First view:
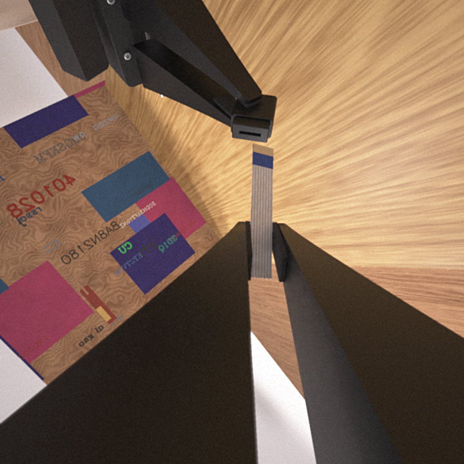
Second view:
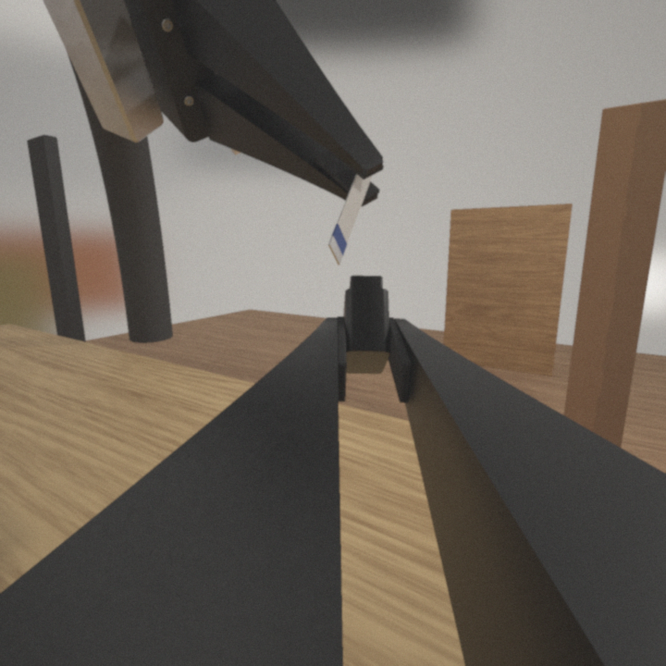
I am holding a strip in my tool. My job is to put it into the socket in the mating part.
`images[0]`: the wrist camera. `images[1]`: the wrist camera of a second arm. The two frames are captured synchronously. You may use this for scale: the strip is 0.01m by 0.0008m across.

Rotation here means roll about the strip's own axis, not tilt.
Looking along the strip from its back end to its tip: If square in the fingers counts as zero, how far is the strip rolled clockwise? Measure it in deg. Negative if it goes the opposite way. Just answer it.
23

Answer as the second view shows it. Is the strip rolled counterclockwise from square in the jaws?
yes

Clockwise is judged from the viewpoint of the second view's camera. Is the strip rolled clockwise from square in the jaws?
no
